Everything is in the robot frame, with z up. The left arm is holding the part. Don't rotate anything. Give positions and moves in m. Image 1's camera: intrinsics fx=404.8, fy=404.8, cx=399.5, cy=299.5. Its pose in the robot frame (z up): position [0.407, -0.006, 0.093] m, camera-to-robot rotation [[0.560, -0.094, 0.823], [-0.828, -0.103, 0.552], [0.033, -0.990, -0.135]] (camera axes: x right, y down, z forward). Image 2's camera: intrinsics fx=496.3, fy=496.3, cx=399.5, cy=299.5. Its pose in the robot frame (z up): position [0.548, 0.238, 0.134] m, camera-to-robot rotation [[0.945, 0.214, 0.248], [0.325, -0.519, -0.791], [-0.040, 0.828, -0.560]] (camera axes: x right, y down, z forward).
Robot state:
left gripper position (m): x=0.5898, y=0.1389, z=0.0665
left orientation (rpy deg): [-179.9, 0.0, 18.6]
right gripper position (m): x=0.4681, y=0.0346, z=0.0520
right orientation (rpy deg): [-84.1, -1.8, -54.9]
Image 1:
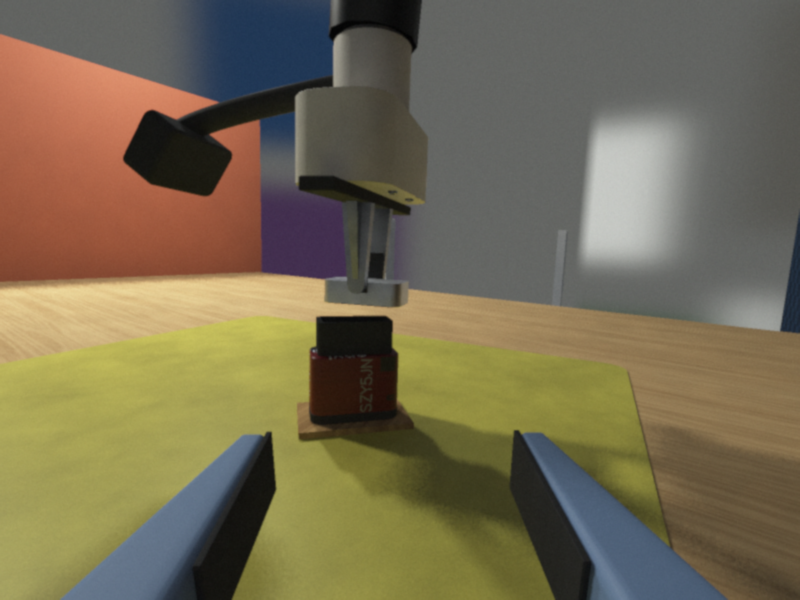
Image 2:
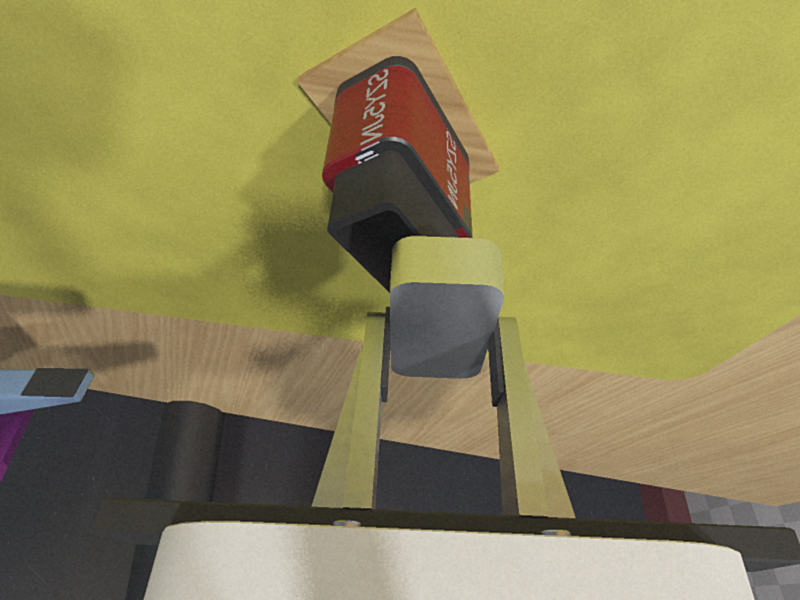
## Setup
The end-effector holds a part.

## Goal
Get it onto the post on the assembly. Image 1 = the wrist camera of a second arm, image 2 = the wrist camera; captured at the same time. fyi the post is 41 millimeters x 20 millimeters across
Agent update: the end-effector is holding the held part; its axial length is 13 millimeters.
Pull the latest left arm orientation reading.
[-179.9, 0.0, 18.6]
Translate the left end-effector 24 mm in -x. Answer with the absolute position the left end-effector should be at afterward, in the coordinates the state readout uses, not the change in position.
x=0.5658, y=0.1389, z=0.0665
